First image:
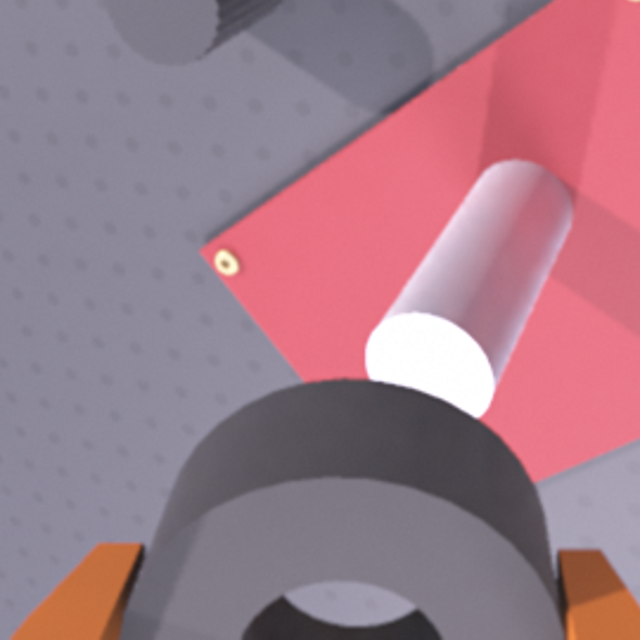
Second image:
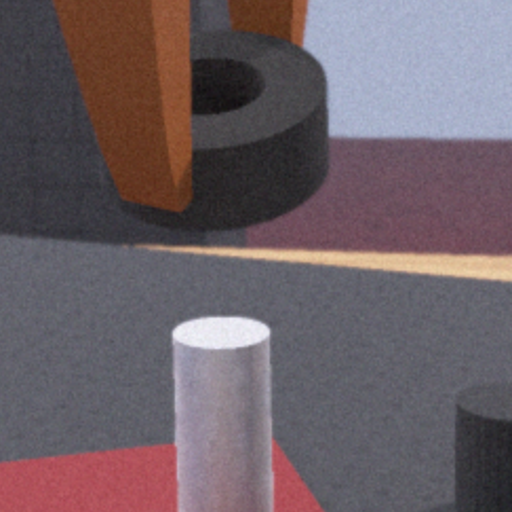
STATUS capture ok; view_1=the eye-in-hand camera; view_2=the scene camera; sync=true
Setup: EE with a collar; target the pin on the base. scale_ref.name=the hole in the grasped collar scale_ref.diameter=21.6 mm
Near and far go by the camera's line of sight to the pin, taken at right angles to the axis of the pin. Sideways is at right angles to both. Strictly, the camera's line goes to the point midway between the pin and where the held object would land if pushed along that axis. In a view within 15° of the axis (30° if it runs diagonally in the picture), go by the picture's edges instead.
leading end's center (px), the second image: [215, 165]

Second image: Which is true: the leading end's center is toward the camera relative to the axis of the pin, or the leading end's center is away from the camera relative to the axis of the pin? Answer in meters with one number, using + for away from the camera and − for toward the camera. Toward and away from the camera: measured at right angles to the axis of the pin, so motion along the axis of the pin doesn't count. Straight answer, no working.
-0.004
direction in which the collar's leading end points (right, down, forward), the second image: [0.08, 0.86, 0.50]
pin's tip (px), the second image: [221, 332]
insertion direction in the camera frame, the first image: [0.34, -0.34, 0.88]
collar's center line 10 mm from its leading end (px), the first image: [348, 613]
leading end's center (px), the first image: [355, 548]

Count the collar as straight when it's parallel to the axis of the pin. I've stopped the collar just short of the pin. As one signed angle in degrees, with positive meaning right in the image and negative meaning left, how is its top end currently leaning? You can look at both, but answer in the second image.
-3°

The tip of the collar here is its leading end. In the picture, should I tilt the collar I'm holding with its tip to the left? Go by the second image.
Yes
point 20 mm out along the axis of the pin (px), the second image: [218, 235]
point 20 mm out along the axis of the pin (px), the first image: [376, 463]
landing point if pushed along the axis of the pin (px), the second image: [219, 338]
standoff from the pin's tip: 0.035 m
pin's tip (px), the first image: [428, 372]

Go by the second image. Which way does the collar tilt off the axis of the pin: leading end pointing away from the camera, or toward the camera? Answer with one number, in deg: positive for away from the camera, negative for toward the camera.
20

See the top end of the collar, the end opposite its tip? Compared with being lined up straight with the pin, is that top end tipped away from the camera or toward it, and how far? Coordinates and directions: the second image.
Toward the camera, 20 degrees.
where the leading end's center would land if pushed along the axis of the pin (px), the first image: [452, 369]
